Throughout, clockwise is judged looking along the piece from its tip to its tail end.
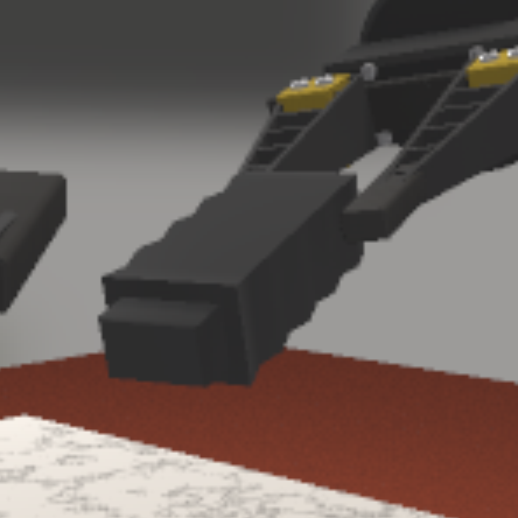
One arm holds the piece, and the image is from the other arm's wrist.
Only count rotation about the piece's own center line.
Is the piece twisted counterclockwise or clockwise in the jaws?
clockwise
